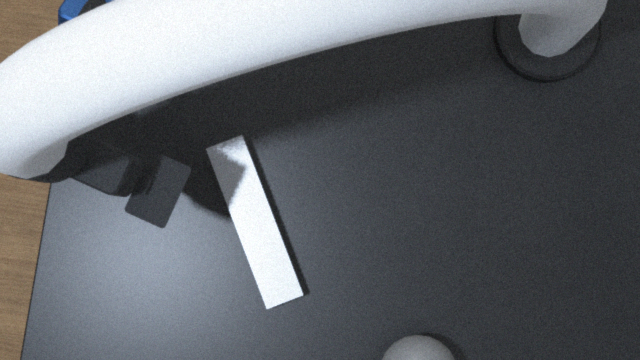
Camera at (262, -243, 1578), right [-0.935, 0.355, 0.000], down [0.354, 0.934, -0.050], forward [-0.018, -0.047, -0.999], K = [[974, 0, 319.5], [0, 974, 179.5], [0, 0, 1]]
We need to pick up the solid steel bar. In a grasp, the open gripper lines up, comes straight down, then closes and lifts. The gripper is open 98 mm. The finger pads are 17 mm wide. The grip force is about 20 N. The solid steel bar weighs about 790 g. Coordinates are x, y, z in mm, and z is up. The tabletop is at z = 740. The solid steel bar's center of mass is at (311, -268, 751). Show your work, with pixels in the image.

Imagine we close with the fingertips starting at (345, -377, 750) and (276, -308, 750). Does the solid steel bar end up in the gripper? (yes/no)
Open fingertips: (172, 116) and (276, 163)
Their height above the table: 10 mm
Way in: clear.
The fingers overlap it by 11 mm from their tips.
They meet a corner or a slope.
That's too steep for friction to hold.
Answer: no
